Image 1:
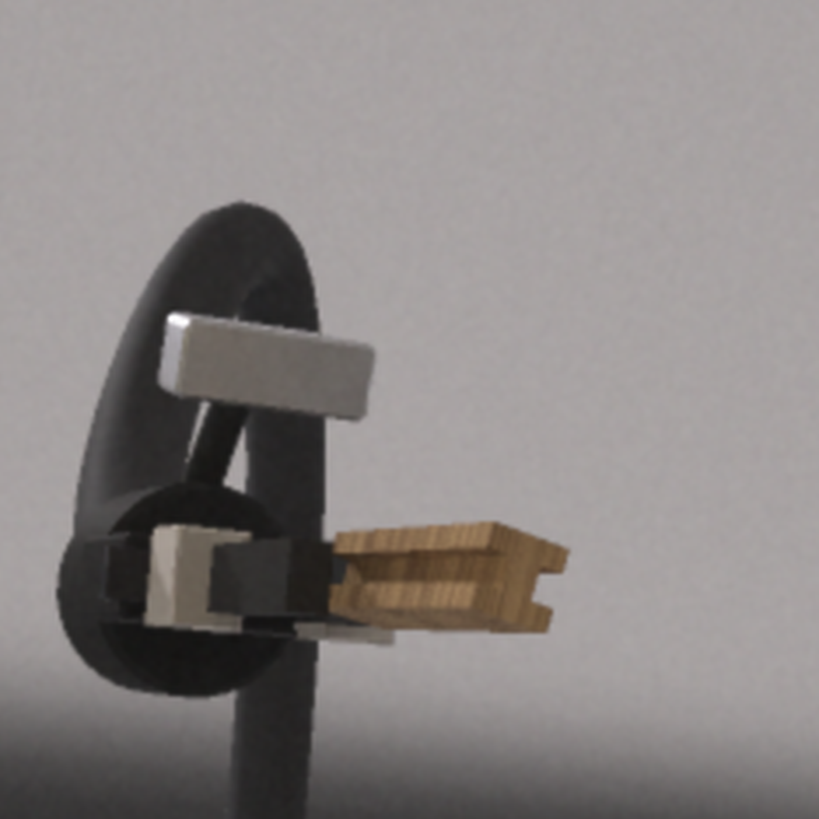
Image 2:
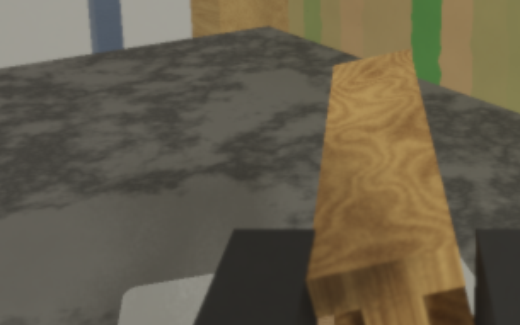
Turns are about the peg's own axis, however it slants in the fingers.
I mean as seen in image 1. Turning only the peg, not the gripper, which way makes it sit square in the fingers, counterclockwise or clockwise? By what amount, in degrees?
counterclockwise, 12°
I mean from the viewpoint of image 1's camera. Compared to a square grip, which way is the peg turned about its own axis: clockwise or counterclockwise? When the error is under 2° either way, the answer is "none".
clockwise
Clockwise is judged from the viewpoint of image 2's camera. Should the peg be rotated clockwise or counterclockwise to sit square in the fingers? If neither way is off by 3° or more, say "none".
clockwise
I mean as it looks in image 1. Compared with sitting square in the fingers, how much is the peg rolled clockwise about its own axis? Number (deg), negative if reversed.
12
